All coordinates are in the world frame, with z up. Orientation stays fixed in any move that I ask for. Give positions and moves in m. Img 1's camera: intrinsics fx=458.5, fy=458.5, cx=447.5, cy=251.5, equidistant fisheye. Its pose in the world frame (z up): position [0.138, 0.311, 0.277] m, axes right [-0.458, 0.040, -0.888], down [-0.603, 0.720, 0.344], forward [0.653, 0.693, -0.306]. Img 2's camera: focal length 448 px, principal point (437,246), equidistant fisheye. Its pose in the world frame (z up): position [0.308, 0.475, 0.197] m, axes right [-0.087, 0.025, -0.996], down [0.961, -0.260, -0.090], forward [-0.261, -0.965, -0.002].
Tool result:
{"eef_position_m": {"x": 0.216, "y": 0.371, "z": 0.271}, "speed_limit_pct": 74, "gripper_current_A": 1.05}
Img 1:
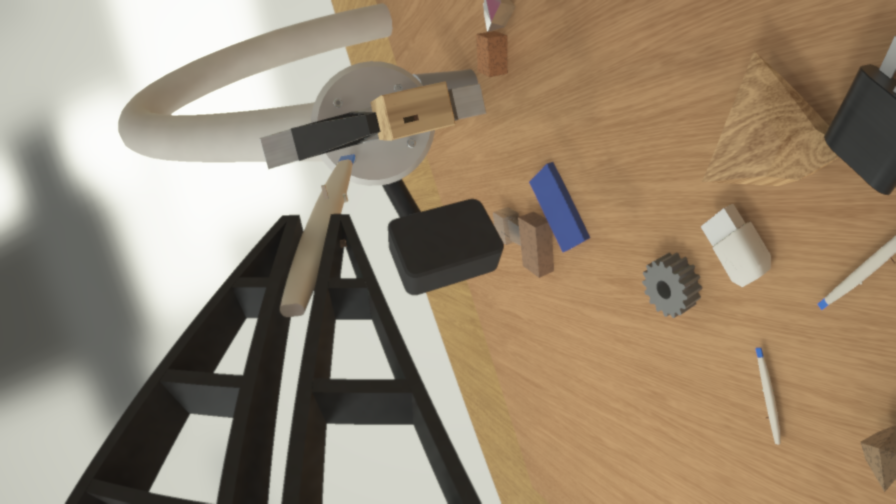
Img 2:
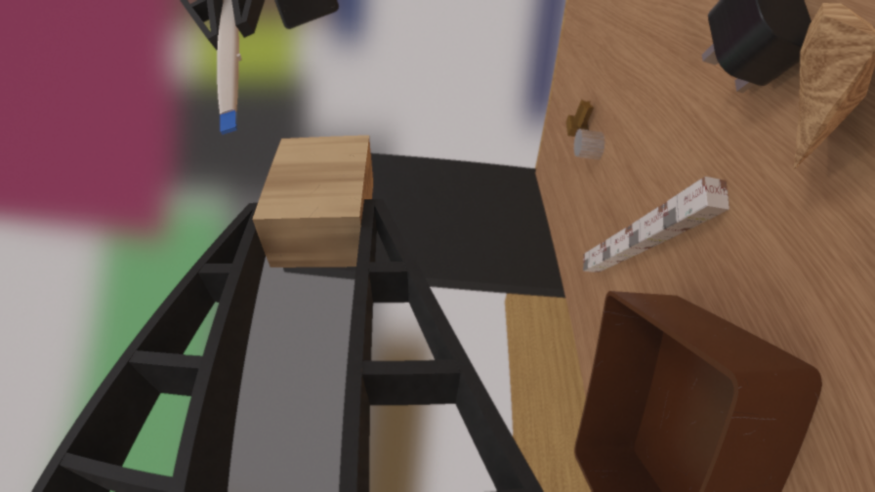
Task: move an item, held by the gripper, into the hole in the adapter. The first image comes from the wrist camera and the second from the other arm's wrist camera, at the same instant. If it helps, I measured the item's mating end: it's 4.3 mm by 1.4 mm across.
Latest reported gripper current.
1.05 A
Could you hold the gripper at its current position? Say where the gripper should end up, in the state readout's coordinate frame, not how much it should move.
{"x": 0.216, "y": 0.371, "z": 0.271}
